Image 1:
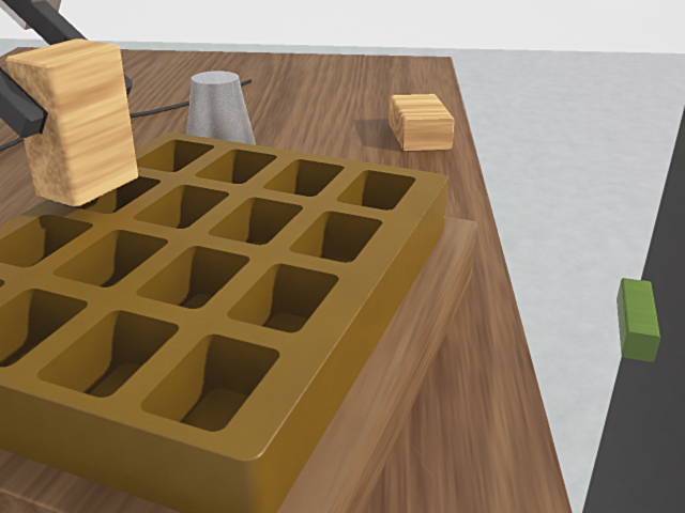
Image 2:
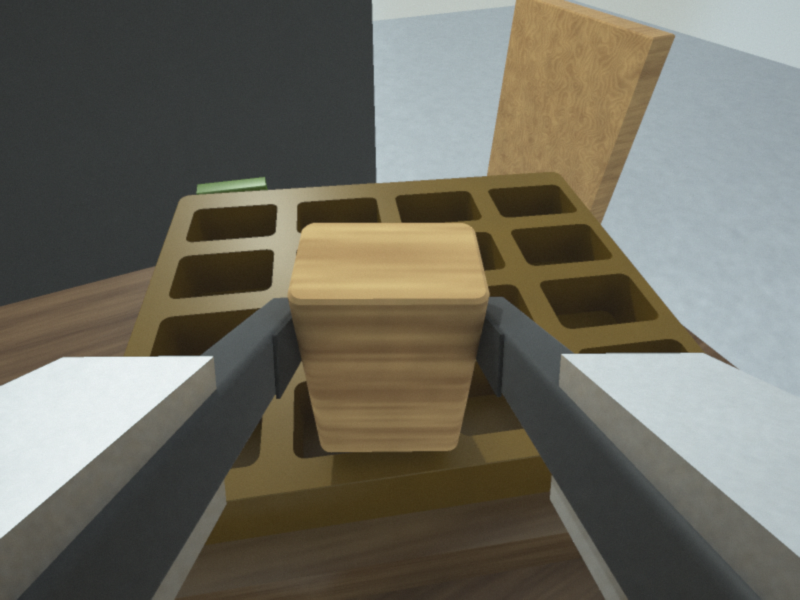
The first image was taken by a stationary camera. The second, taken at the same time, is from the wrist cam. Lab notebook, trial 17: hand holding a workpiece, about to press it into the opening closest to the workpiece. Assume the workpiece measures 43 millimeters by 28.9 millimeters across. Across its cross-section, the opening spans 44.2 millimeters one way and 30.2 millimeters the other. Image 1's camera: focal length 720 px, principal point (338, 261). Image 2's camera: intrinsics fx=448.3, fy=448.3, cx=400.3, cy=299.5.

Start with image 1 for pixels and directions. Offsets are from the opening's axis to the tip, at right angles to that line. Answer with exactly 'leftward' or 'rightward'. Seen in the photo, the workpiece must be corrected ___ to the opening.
rightward
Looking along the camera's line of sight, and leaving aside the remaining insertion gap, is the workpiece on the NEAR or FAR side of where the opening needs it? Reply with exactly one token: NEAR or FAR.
NEAR
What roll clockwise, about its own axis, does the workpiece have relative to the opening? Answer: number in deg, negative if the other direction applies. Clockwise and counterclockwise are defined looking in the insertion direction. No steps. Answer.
7.6
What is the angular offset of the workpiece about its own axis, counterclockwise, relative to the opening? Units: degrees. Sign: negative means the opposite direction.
-7.6
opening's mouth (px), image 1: (113, 192)
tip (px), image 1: (88, 186)
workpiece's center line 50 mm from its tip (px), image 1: (70, 85)
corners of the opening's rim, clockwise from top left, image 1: (59, 204), (116, 171), (164, 180), (111, 215)
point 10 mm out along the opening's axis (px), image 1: (110, 173)
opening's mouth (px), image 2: (357, 410)
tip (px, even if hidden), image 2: (389, 411)
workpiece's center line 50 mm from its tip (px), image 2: (389, 305)
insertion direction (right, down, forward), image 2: [-0.02, 0.71, 0.70]
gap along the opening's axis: 6.5 mm
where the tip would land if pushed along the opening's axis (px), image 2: (389, 421)
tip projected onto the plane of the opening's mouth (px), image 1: (91, 198)
